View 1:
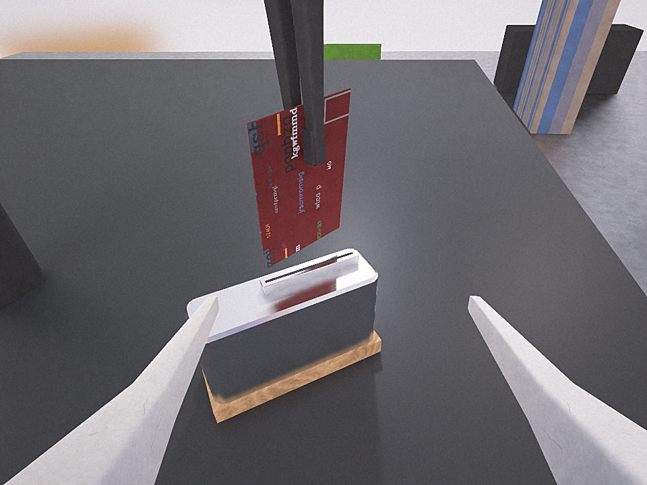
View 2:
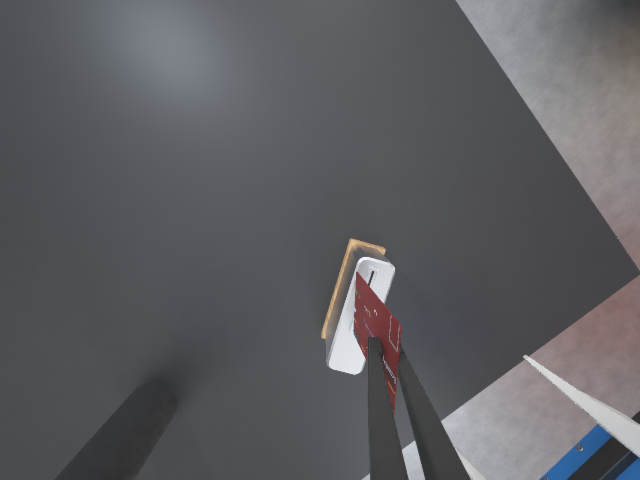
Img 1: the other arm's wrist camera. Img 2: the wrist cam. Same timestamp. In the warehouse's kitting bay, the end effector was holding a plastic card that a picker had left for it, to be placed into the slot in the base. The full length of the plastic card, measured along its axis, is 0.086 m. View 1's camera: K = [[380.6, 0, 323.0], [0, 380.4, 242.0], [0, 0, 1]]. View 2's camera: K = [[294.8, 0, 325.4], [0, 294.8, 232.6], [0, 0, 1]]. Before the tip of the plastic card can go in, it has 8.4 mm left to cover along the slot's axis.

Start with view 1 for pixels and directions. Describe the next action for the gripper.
Swing the plastic card's back end 3° left and 8° to the far side, pivoting on its leading end. Turn it 15° clockwise, as seen from its back end. Shift the plastic card 3.0 mm right and 7.9 mm to the near side. Then guide it straight in.

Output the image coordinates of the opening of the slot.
(310, 266)

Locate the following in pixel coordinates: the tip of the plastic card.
(304, 247)

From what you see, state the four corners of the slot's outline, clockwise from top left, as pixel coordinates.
(265, 280), (351, 252), (353, 253), (266, 282)

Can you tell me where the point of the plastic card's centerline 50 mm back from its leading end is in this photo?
(303, 175)

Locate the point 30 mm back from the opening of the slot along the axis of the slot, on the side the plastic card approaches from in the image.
(308, 223)

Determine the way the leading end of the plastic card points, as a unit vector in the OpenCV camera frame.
[-0.03, 0.70, 0.71]

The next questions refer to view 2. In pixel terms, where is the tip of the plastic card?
(355, 302)

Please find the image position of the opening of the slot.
(363, 301)

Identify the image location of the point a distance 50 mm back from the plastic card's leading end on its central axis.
(375, 336)

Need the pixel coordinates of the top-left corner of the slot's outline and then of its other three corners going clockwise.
(372, 271), (374, 271), (355, 330), (353, 330)

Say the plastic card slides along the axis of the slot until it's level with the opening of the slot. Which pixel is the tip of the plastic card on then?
(353, 299)

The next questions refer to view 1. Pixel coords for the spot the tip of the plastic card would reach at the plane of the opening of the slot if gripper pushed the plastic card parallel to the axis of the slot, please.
(304, 258)
